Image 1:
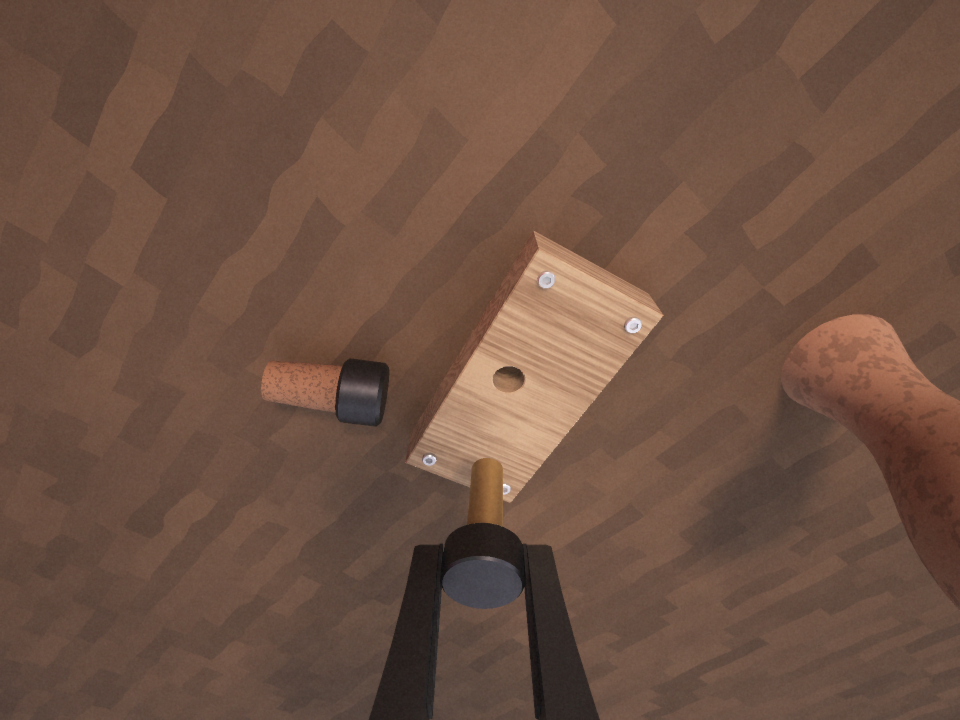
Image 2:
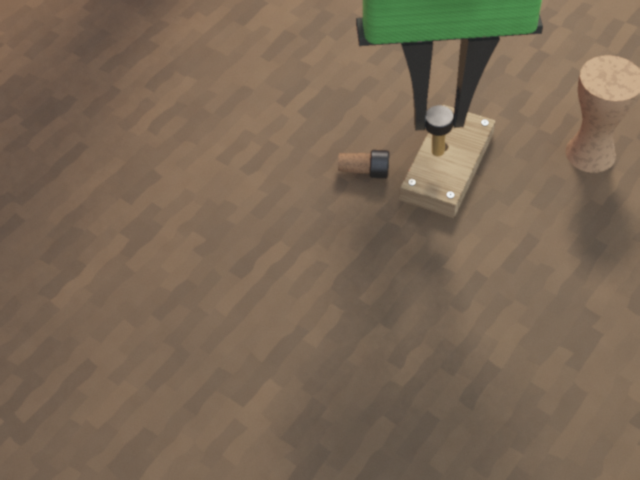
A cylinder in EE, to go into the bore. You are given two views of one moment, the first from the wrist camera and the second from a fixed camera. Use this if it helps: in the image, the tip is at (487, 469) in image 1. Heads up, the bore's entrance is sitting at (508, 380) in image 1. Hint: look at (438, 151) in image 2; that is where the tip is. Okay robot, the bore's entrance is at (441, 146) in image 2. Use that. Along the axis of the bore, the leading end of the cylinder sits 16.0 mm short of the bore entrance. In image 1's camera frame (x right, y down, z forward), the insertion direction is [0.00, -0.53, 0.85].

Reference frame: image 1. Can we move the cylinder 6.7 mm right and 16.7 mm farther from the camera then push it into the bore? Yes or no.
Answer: No. That move goes the wrong way. Tilt the cylinder's back end 2.5 deg right, pivoting on its tip. Move the cylinder 6.7 mm right and 16.7 mm closer to the camera. Then push it straight in.
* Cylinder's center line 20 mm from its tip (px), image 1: (484, 533)
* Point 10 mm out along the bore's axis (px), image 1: (510, 402)
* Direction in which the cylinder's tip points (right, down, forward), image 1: [0.04, -0.53, 0.85]
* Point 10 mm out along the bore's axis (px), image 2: (442, 136)
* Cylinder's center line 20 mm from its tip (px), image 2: (438, 129)
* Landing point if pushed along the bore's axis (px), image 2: (436, 167)
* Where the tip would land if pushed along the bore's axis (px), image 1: (486, 429)
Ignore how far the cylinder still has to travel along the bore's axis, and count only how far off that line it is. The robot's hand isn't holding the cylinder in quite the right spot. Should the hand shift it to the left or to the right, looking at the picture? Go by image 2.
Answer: It should shift it to the right.
